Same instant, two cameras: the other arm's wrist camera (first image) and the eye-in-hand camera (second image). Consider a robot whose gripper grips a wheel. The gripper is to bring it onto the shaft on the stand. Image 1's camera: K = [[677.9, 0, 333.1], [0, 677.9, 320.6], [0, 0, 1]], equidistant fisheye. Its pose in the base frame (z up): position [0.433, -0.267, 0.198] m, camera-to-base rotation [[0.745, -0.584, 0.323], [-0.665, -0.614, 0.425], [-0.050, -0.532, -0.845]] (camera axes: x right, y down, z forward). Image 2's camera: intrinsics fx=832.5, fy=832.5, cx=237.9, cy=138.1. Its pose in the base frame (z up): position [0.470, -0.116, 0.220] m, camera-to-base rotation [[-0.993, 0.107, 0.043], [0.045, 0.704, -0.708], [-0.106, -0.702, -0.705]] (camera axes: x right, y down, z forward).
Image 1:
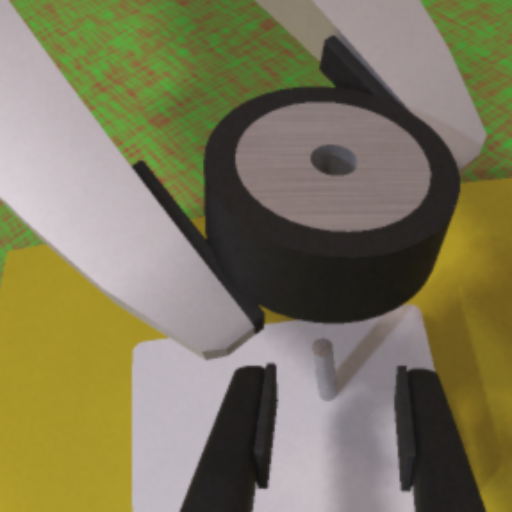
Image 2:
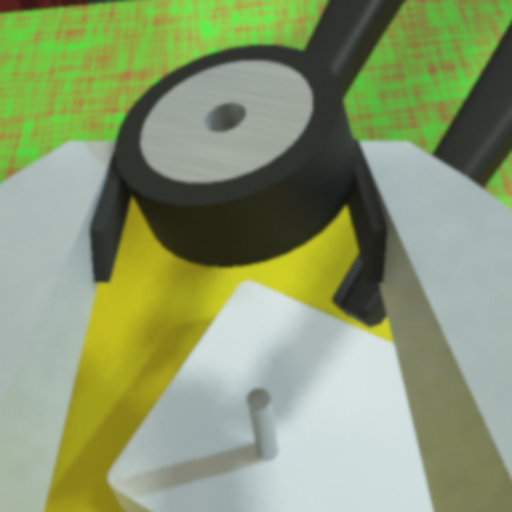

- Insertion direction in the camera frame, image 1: [0.05, 0.53, 0.85]
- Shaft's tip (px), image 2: (258, 398)
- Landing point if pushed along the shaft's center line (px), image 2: (275, 352)
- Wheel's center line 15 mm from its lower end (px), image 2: (225, 118)
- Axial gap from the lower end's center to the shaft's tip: 55 mm
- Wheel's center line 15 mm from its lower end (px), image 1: (334, 160)
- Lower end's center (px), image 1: (322, 231)
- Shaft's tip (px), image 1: (322, 347)
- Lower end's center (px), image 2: (250, 183)
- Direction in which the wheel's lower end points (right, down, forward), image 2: [0.28, 0.72, 0.64]
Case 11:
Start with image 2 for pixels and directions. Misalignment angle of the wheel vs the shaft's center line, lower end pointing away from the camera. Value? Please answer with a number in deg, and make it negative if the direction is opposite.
-5
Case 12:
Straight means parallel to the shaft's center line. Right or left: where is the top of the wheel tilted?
left
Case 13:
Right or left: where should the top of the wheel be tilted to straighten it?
right
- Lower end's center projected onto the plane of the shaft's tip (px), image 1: (337, 387)
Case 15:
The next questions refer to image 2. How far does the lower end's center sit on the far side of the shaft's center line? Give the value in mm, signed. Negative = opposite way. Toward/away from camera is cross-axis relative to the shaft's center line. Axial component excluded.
10
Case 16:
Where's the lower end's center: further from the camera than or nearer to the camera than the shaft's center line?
Further
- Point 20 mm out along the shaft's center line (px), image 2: (249, 348)
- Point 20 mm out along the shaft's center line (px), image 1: (316, 300)
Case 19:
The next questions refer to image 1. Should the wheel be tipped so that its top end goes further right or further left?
left
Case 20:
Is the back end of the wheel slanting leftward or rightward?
It slants rightward.
